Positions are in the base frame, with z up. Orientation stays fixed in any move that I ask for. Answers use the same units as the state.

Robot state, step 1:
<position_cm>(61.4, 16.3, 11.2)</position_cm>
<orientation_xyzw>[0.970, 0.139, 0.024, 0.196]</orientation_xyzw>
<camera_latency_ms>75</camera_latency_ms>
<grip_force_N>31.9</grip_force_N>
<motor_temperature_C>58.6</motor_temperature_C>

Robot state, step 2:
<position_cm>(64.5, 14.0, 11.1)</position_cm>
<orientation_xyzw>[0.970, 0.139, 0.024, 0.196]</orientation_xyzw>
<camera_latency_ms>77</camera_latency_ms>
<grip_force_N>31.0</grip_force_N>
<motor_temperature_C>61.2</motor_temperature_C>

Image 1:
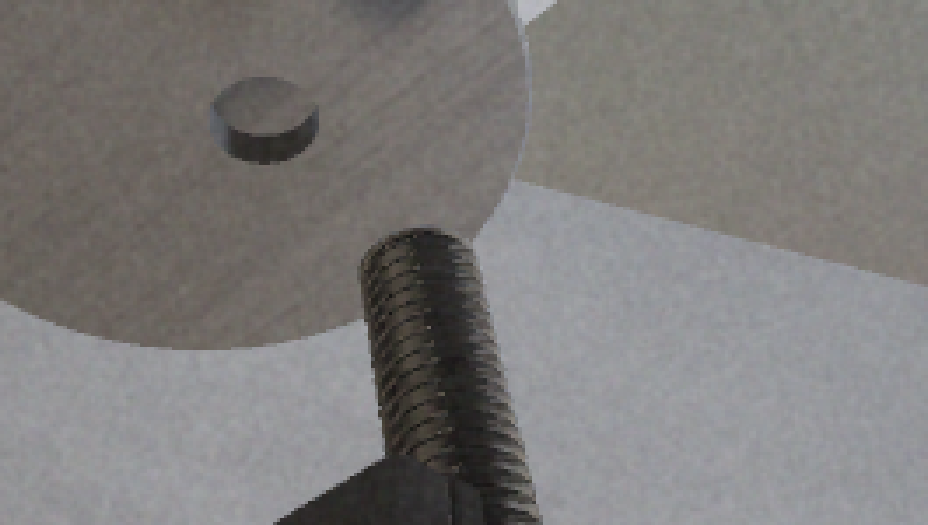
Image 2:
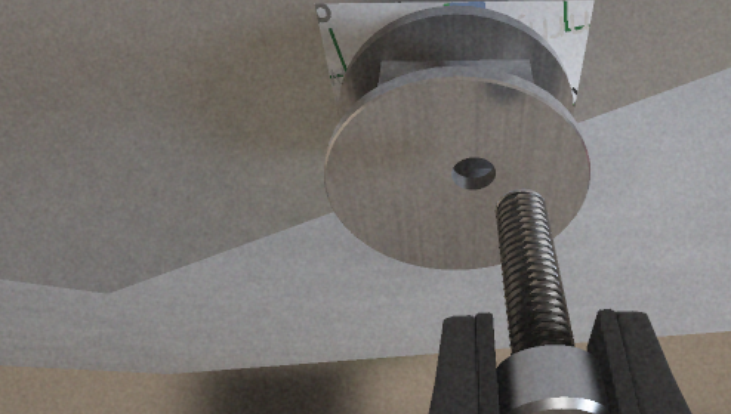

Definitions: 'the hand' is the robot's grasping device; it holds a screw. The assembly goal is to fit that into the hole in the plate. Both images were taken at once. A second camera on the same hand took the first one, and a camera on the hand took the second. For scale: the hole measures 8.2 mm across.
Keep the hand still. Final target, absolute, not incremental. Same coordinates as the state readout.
(64.5, 14.0, 11.1)
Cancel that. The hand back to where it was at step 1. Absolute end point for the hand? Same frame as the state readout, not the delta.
(61.4, 16.3, 11.2)
